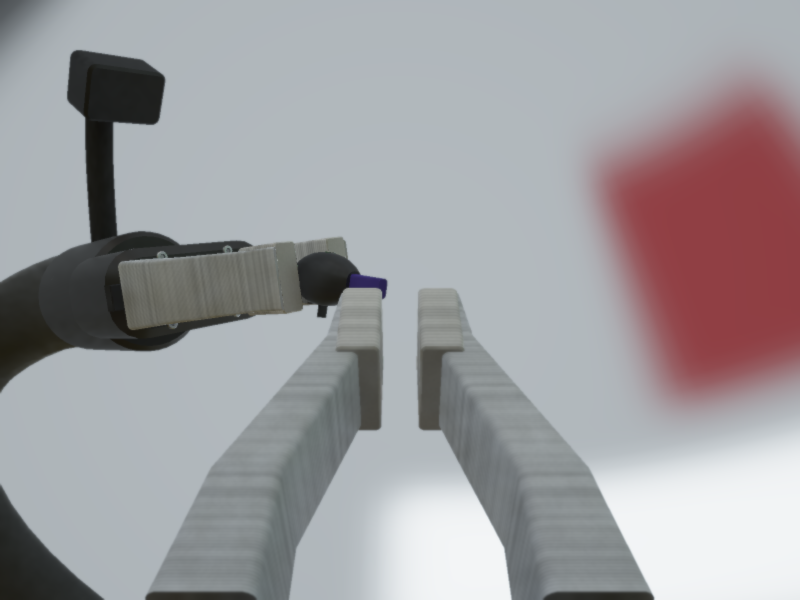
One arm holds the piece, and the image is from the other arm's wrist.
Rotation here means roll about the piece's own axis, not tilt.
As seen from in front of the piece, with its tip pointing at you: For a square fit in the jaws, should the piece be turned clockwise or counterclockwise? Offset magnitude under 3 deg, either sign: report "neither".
counterclockwise
